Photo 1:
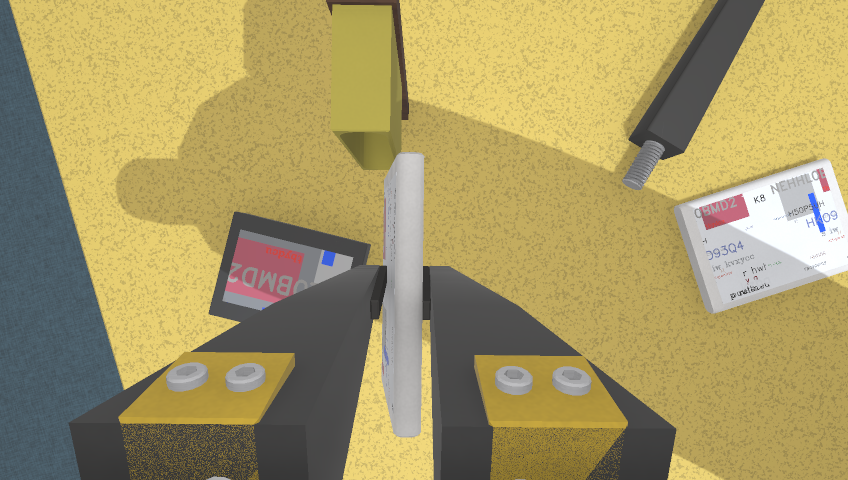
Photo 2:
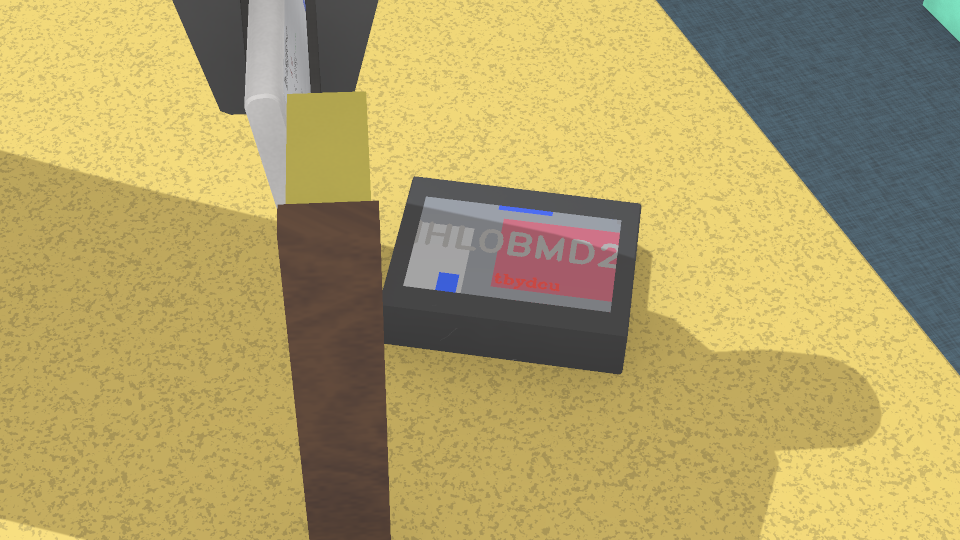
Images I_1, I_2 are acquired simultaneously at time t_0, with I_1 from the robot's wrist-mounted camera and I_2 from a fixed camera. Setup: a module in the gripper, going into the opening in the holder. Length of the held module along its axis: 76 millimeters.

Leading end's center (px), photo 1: (401, 168)
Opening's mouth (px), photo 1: (373, 154)
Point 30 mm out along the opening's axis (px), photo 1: (372, 246)
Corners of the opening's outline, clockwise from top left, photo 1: (336, 131), (385, 132), (397, 169), (364, 169)
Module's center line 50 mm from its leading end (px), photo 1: (399, 321)
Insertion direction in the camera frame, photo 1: [0.01, -1.00, 0.01]
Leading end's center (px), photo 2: (290, 196)
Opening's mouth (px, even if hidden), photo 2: (334, 208)
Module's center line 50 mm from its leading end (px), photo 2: (291, 49)
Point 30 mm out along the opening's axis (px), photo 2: (332, 115)
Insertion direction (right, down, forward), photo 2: [0.08, 0.72, -0.69]
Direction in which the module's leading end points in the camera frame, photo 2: [0.08, 0.72, -0.69]
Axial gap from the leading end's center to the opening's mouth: 0.4 cm
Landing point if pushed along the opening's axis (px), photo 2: (290, 210)
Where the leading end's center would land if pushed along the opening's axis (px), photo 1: (401, 155)
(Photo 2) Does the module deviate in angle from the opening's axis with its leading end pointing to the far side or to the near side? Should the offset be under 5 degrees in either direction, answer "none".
none
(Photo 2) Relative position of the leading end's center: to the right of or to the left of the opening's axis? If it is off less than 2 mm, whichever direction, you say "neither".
Left
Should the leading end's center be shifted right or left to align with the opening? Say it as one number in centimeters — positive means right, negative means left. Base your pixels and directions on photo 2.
0.9
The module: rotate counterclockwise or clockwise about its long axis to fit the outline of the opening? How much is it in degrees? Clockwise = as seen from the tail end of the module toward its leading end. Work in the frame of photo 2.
Counterclockwise, 9 degrees
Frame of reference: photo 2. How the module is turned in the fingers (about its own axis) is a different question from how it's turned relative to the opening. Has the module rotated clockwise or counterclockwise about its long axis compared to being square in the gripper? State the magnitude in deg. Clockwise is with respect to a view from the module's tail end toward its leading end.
Clockwise, 9 degrees
